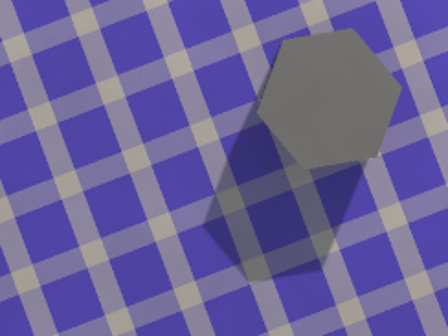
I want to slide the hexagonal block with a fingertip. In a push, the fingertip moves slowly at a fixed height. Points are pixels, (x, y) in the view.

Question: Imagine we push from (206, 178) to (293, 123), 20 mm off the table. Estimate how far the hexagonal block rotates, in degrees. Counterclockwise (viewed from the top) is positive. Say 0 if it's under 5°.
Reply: 0
